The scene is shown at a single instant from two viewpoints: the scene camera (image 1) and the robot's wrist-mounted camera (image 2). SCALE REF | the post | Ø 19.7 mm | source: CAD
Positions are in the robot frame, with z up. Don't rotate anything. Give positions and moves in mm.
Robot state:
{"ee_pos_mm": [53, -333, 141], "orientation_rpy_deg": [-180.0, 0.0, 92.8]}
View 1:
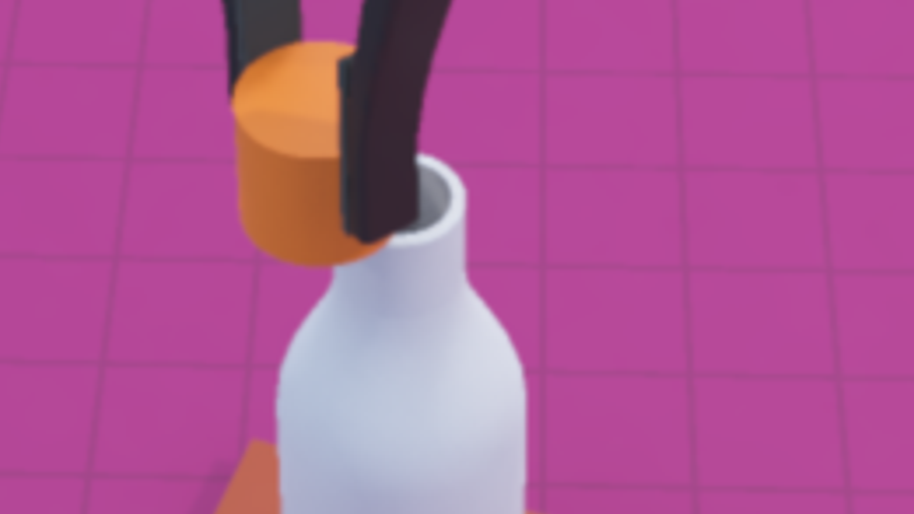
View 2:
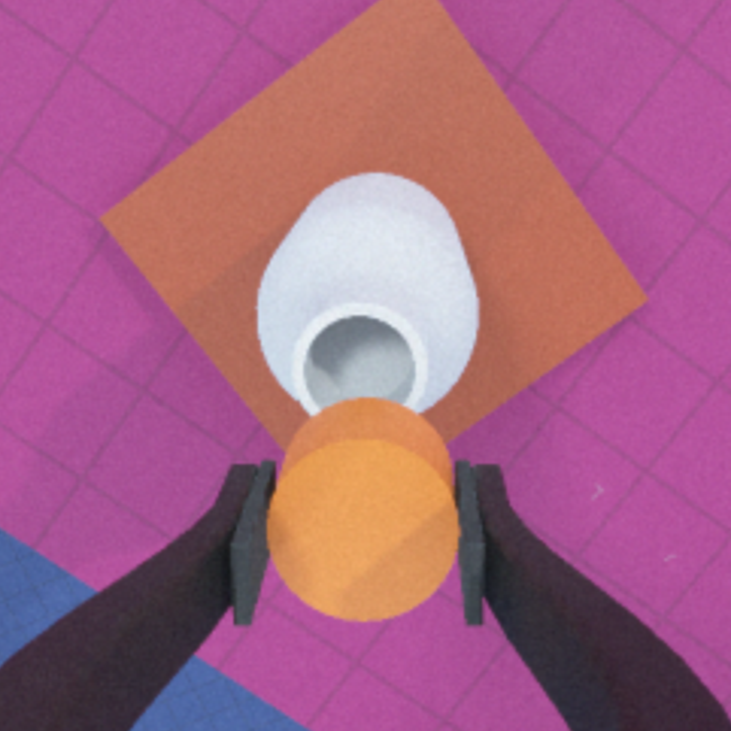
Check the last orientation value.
[-180.0, 0.0, 92.8]
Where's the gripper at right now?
[53, -333, 141]
